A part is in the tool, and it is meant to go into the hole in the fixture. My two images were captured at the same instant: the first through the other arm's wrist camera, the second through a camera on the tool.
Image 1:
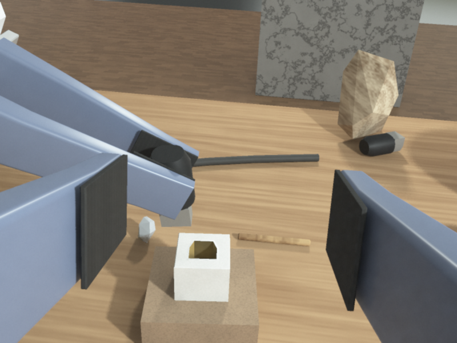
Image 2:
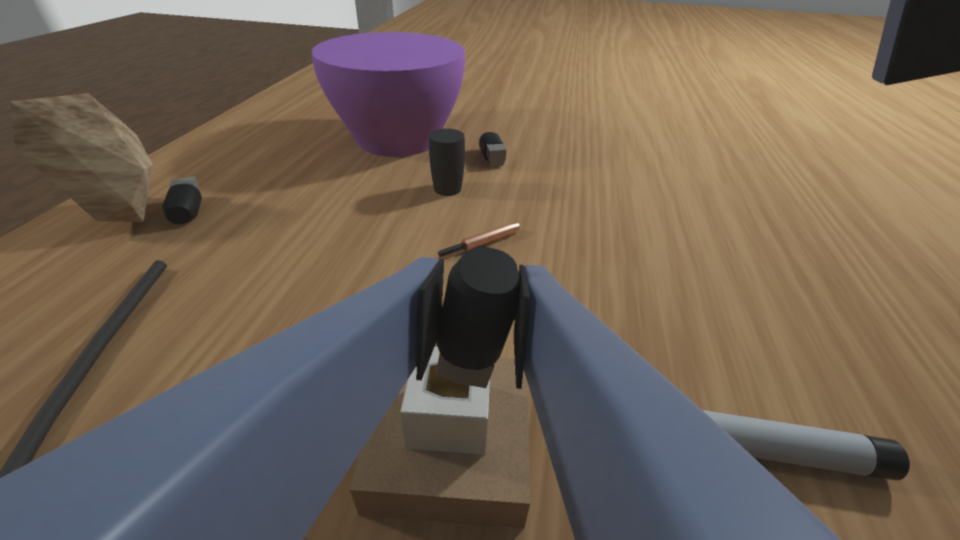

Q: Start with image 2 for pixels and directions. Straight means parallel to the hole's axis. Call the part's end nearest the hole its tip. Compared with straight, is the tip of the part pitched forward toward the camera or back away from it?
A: The tip is pitched back away from the camera.
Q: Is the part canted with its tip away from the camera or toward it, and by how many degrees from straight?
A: Tip away from the camera, 6.2°
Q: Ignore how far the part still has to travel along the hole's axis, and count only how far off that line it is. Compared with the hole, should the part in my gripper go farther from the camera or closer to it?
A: It should go farther from the camera.
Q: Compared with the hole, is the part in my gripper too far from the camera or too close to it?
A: It's too close to the camera.
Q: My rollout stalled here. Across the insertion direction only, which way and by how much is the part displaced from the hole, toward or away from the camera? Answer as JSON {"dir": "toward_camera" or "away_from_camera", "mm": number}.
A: {"dir": "toward_camera", "mm": 12.9}
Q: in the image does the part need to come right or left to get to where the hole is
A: left
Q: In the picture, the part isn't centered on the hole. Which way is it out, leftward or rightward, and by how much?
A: Rightward, 4.5 mm
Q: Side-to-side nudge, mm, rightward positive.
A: -4.5 mm
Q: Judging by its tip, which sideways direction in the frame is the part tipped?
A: Left
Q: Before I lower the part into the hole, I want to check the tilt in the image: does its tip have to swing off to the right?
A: Yes
